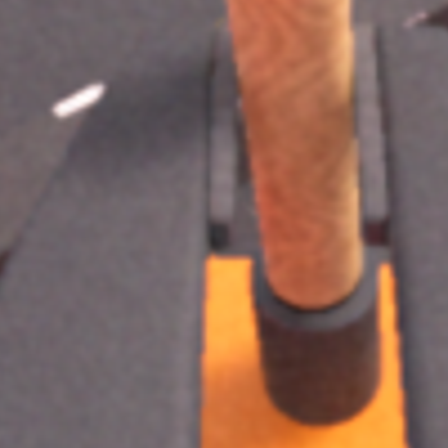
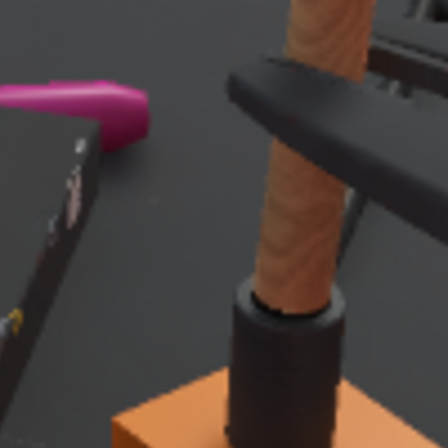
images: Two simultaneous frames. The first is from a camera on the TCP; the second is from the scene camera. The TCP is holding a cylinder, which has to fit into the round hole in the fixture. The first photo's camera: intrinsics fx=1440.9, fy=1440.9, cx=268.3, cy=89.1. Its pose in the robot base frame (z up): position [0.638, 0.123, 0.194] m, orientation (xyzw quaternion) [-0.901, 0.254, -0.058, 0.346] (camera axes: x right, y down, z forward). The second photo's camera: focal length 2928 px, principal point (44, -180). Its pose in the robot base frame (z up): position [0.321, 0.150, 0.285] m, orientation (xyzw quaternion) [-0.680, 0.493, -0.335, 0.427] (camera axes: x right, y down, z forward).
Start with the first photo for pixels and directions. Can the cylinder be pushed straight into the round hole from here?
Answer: Not yet. Swing the cylinder's back end 4° away from the viewer, pivoting on its tip. Then slide it straight in.
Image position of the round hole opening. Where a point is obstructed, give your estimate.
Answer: (313, 273)
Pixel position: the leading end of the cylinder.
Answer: (313, 270)
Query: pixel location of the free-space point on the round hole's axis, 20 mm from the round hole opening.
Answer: (305, 175)
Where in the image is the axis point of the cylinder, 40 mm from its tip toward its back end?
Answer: (295, 73)
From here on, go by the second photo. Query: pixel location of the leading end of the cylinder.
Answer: (290, 295)
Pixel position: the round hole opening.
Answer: (290, 298)
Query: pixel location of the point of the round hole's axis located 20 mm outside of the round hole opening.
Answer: (300, 181)
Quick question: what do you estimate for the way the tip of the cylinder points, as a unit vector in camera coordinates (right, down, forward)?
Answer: [-0.08, 0.89, 0.45]
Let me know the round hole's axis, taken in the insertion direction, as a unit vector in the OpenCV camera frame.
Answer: [-0.04, 0.91, 0.41]
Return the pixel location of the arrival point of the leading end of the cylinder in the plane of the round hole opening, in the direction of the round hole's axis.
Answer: (290, 298)
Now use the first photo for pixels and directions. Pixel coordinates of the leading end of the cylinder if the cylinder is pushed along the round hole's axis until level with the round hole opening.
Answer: (314, 272)
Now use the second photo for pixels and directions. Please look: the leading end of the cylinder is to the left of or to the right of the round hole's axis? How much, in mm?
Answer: 0.0 mm
